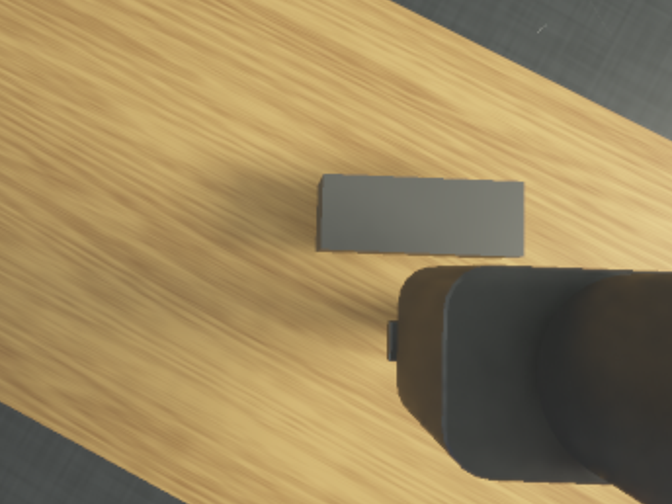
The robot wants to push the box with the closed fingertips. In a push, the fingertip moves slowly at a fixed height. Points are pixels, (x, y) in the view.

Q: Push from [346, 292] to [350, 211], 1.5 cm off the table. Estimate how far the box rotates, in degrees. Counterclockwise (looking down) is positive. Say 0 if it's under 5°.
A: -31
